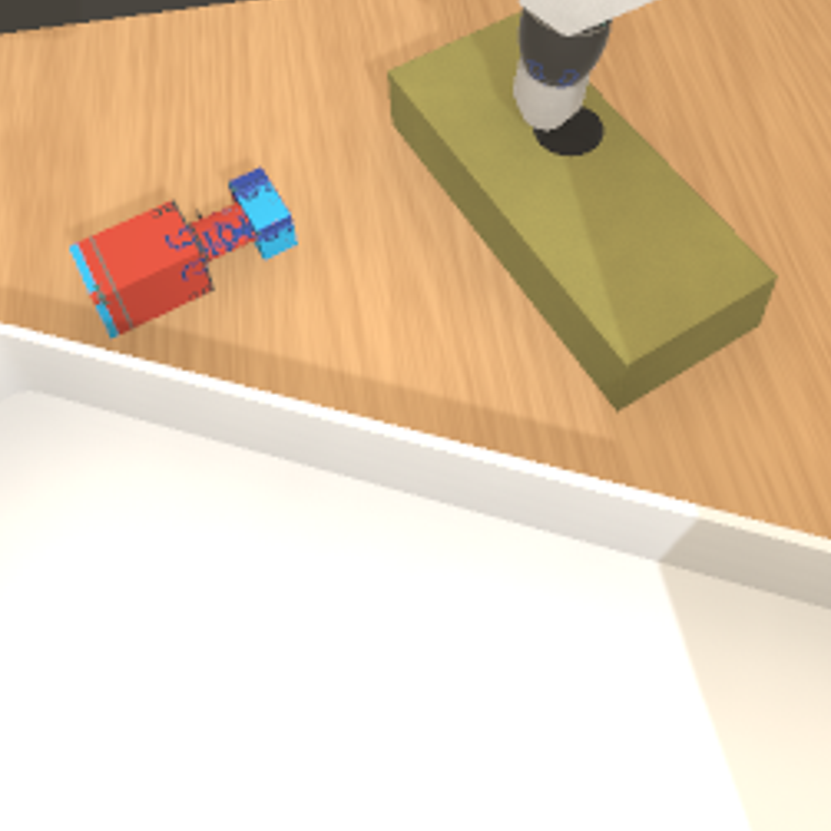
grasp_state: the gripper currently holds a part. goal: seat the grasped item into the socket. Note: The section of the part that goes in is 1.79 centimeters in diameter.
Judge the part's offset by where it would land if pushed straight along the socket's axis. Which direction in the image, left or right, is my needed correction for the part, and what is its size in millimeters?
Right, 6.9 mm
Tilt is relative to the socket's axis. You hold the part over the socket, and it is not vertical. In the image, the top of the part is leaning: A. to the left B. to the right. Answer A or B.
B
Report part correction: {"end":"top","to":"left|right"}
{"end":"top","to":"left"}
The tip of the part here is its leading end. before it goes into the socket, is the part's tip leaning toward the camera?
yes
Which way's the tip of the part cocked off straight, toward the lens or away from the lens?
Toward
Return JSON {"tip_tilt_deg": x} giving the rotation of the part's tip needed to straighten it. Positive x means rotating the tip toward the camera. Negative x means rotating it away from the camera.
{"tip_tilt_deg": -7}
